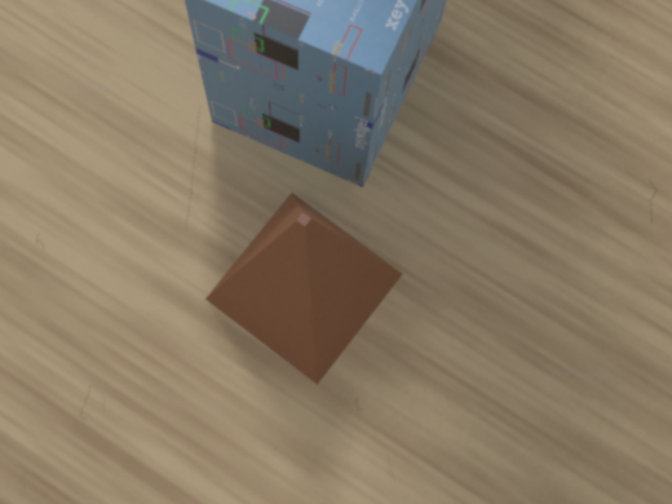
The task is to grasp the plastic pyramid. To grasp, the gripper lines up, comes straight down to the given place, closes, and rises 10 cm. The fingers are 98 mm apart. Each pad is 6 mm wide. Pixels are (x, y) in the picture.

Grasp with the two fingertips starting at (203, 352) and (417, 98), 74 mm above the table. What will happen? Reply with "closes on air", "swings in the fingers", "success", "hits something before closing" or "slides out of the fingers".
success
